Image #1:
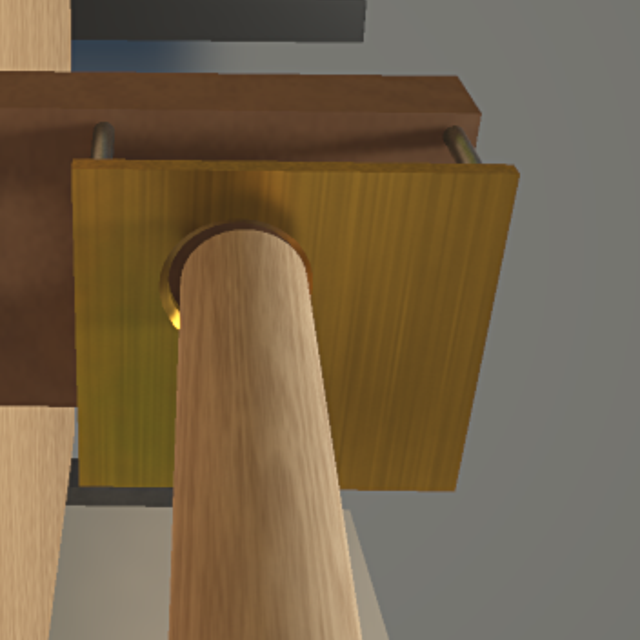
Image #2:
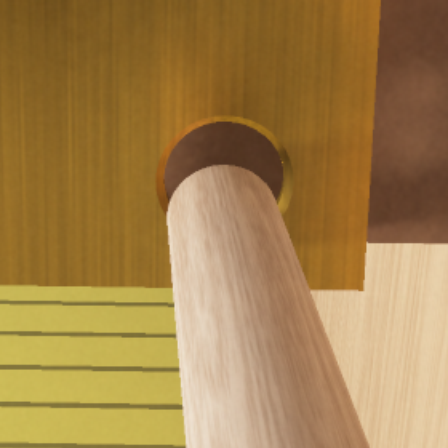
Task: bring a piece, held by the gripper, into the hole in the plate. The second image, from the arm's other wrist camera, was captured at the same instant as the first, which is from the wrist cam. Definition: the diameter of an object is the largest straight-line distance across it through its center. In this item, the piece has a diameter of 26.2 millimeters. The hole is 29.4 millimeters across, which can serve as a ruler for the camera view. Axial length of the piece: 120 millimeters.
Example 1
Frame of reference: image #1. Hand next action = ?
Swing the piece's back end 2.3° right, pivoting on its leading end. Shift the piece 1.6 mm left and 5.7 mm away from the camera. Then guide it straight in.
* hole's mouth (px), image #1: (235, 286)
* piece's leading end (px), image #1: (243, 284)
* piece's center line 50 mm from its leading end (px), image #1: (252, 442)
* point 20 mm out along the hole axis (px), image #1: (242, 339)
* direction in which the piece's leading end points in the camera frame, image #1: [0.06, -0.50, 0.86]
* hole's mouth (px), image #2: (224, 182)
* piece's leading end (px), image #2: (222, 217)
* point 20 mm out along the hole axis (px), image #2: (228, 212)
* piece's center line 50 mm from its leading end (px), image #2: (245, 316)
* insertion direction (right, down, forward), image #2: [0.01, -0.22, 0.97]
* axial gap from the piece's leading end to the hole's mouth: 8.5 mm
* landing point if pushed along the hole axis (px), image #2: (221, 204)
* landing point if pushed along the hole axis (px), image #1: (240, 263)
